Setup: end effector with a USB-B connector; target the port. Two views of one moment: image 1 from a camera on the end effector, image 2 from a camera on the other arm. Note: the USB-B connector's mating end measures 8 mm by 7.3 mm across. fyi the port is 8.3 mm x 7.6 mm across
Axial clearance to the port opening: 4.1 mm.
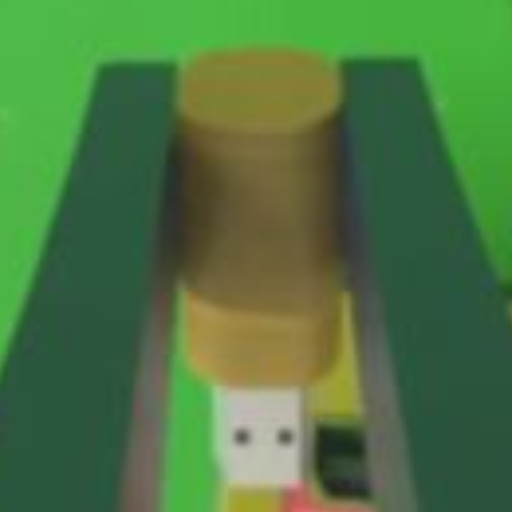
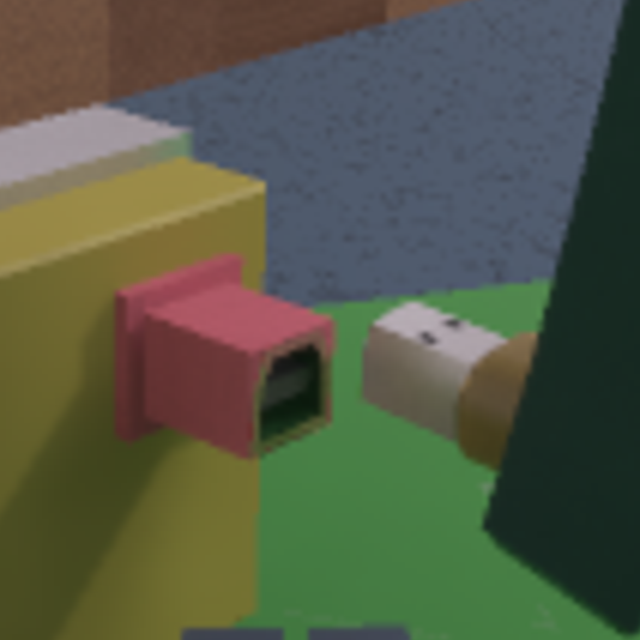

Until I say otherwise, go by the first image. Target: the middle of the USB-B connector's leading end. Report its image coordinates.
x=263, y=452
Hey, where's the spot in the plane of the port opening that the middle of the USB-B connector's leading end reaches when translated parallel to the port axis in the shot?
x=264, y=485
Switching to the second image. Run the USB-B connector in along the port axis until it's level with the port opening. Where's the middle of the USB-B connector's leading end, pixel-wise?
x=352, y=334
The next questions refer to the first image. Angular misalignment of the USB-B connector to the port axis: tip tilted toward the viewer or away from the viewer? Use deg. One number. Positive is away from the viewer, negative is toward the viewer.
-3.2
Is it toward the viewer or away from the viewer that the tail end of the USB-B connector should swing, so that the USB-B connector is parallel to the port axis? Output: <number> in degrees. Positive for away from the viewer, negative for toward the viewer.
-3.2
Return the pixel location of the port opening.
x=361, y=463
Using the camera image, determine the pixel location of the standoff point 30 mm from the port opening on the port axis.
x=367, y=198
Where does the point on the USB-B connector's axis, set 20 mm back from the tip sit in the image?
x=261, y=266
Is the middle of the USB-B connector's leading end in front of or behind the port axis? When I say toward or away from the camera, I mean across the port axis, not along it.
In front
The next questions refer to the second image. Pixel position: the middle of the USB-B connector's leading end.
x=388, y=347
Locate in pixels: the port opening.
x=292, y=389
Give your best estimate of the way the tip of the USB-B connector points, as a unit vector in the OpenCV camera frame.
[-0.72, -0.33, 0.61]
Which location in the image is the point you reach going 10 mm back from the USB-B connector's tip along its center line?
x=479, y=385
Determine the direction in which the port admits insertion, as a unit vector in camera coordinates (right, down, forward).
[-0.73, -0.28, 0.63]
